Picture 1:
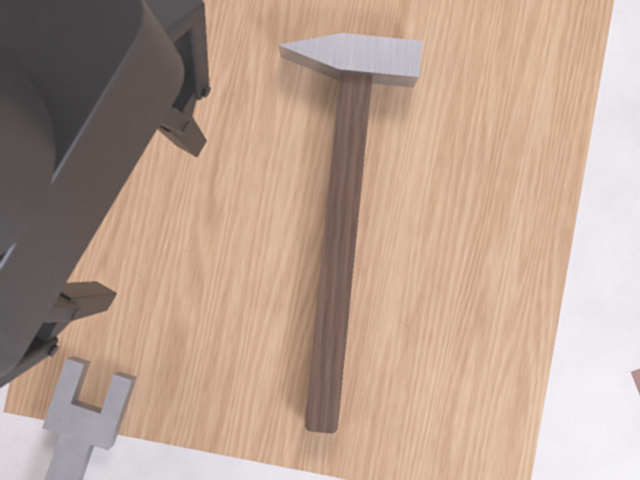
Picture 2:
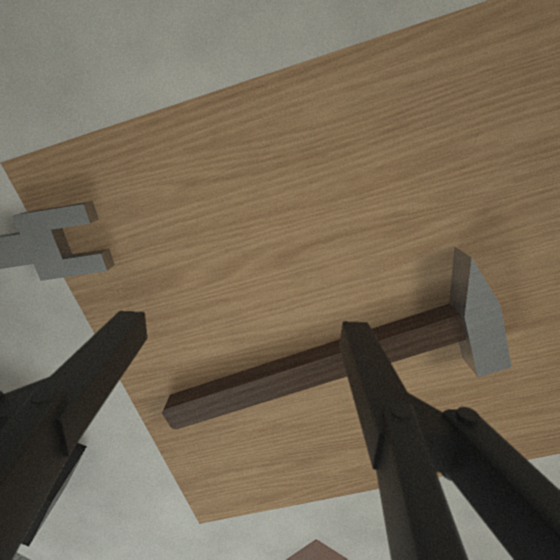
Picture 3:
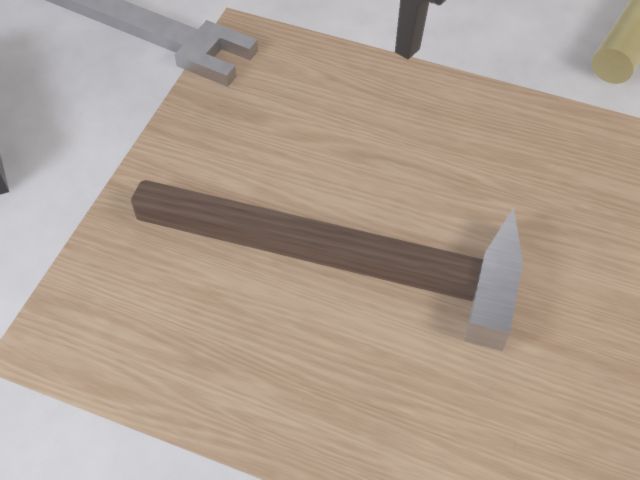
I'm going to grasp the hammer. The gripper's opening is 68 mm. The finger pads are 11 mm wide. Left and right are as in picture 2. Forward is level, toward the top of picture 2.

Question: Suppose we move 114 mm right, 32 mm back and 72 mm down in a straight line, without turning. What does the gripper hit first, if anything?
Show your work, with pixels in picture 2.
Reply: Path of the gripper's tip: [243, 330] to [458, 315]
Height above the table: 98 mm to 26 mm
Nothing is in the way.
Answer: Nothing
